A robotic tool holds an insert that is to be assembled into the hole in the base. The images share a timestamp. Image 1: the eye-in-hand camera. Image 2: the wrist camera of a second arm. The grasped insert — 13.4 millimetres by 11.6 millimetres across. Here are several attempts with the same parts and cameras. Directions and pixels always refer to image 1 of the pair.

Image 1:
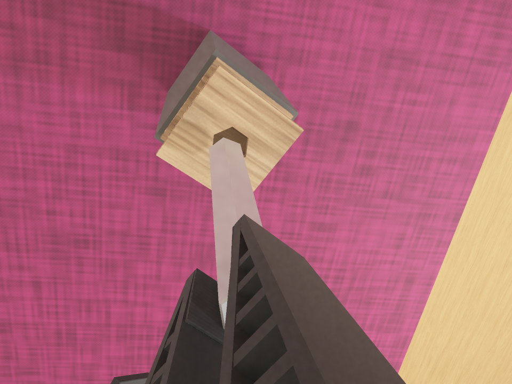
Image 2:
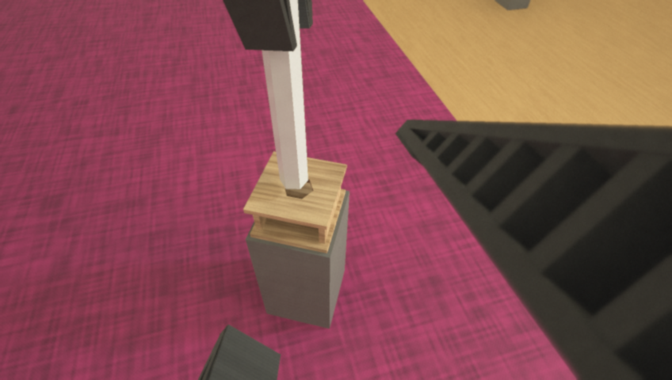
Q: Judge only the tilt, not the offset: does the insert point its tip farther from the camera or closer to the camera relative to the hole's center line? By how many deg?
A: 0°
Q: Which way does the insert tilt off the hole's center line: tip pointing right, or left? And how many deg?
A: 0°

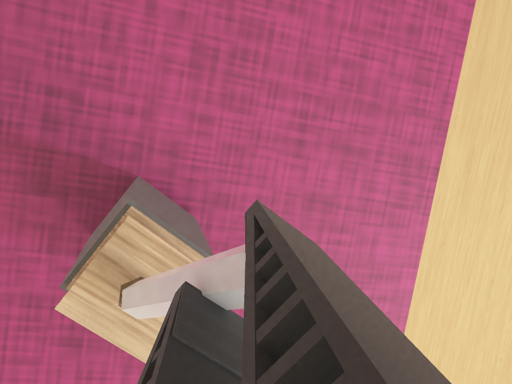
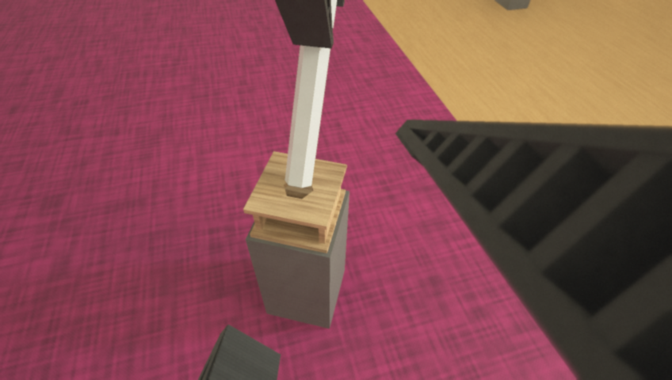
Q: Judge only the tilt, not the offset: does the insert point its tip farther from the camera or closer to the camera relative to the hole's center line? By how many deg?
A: farther, 26°
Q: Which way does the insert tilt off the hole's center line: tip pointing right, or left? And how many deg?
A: left, 17°

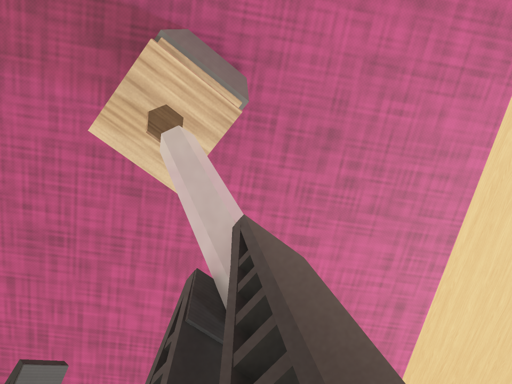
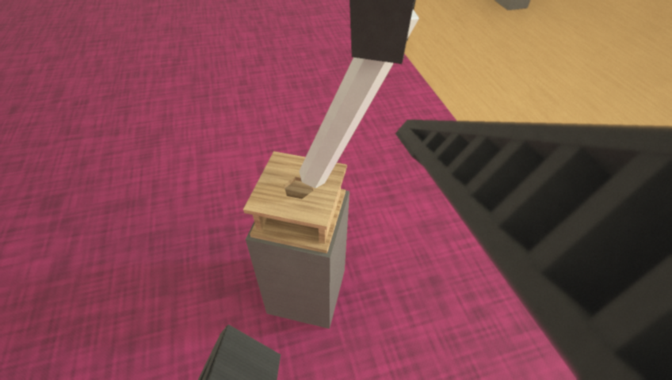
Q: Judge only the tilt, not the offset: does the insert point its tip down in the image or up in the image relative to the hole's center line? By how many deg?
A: up, 9°
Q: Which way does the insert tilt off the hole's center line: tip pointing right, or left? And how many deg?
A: left, 19°
